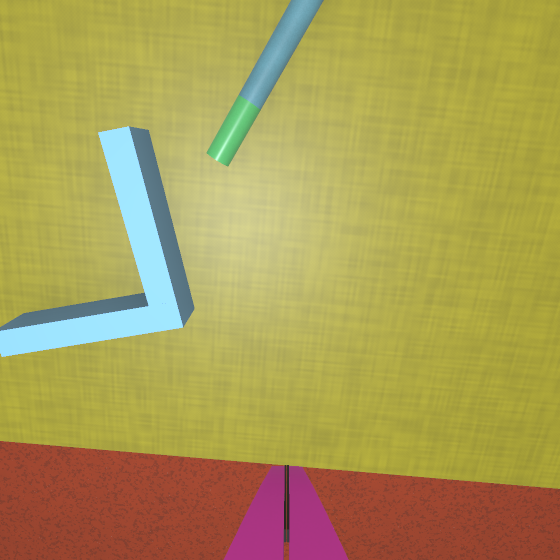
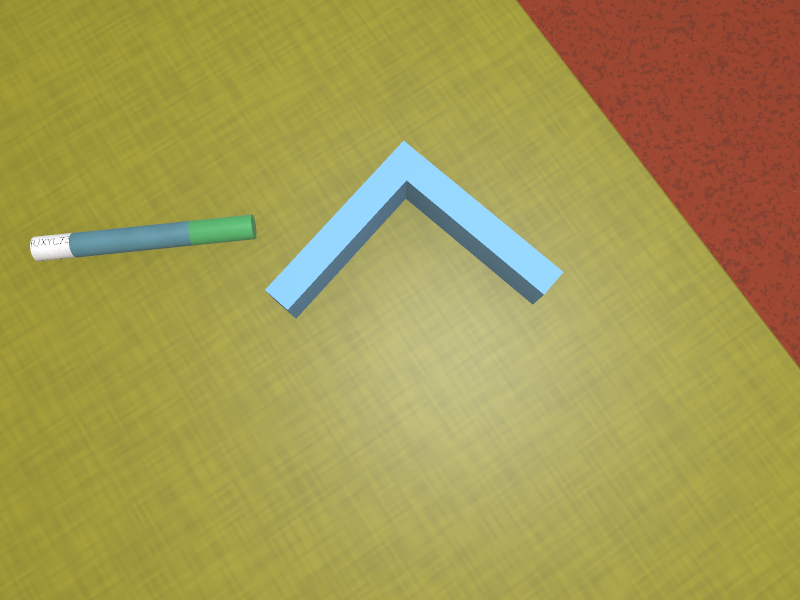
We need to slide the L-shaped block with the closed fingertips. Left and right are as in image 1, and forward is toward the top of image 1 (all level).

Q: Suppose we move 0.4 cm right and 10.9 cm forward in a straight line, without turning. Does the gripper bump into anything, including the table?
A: No.
